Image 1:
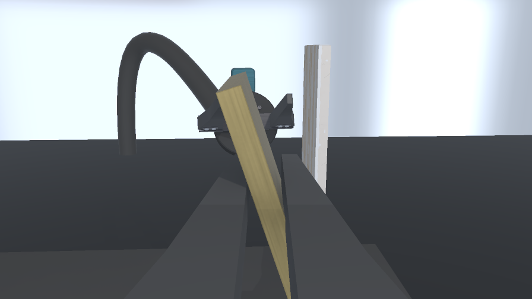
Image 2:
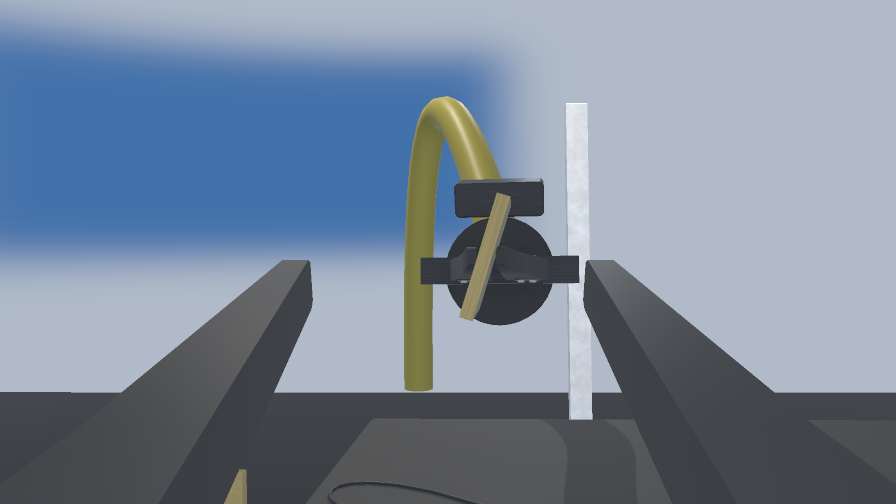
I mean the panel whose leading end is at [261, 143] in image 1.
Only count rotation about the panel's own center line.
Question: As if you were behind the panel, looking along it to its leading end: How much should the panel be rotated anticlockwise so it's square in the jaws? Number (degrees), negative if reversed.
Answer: -18

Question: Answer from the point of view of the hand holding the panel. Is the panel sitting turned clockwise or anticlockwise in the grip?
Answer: anticlockwise

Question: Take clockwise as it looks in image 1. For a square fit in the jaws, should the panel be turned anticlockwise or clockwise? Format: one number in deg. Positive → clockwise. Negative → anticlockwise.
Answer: 18

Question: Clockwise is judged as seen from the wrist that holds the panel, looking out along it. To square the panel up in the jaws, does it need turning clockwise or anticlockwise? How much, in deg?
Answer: clockwise, 18 deg
